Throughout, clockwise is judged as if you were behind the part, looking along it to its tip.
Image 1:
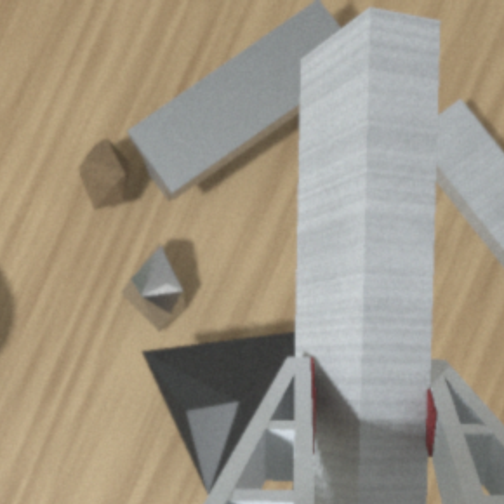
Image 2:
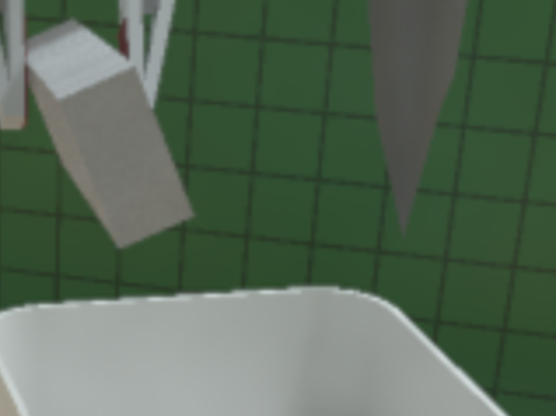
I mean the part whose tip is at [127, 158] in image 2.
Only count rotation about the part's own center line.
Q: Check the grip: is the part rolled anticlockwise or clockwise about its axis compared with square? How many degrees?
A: Clockwise, 24°

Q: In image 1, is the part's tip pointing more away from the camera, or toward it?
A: Away
